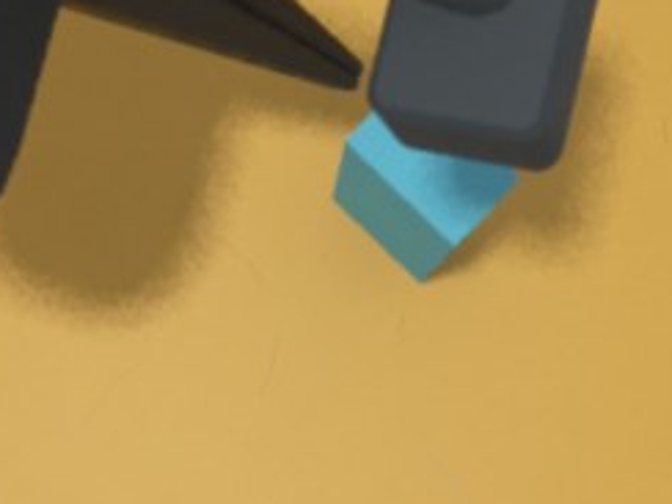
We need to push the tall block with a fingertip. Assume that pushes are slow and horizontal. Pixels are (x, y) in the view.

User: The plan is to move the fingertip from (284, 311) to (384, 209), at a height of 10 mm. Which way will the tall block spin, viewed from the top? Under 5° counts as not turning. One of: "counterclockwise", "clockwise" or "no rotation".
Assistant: clockwise
